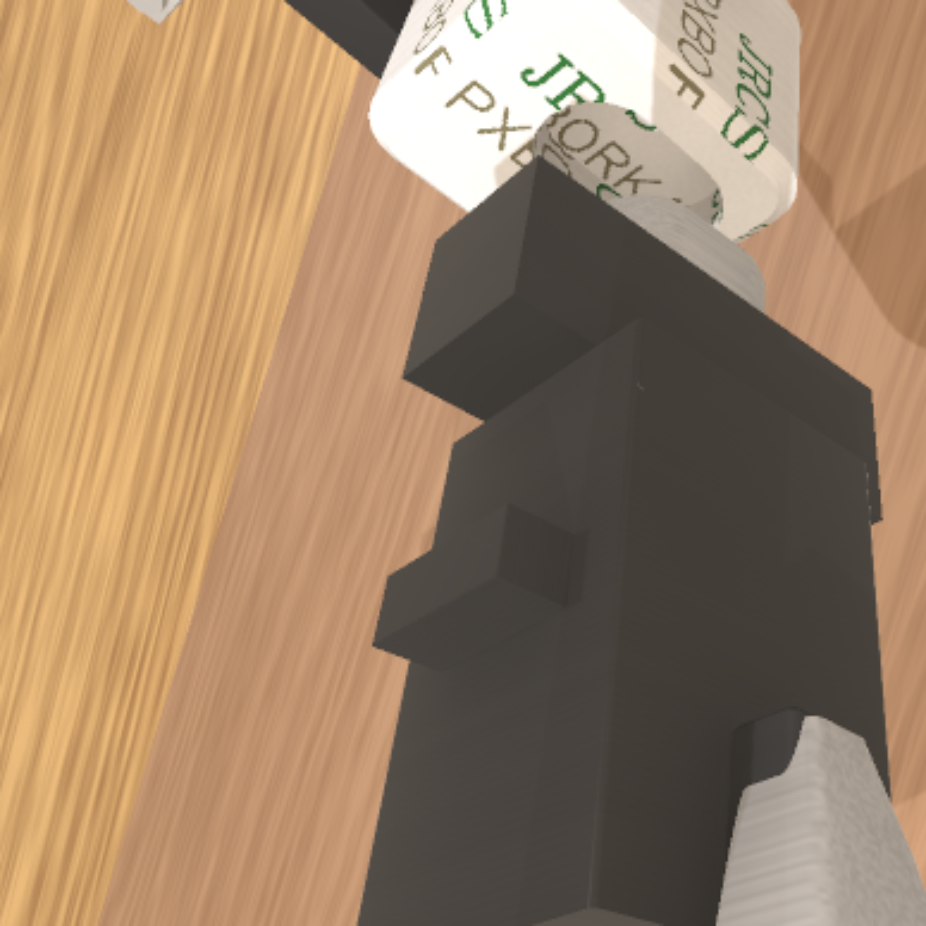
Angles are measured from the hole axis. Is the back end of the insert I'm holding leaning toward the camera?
No.
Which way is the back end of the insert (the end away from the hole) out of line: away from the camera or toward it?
Away from the camera
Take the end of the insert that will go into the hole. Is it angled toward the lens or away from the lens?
Toward the lens
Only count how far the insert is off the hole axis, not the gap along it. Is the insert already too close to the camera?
Yes
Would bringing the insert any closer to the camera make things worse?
Yes
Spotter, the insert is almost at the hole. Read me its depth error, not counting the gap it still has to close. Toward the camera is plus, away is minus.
+4.8 mm
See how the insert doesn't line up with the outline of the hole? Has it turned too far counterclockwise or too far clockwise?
counterclockwise
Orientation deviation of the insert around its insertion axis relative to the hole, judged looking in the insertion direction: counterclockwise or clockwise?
counterclockwise
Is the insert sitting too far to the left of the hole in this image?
No
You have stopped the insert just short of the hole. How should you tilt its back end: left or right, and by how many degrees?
Left, 3°
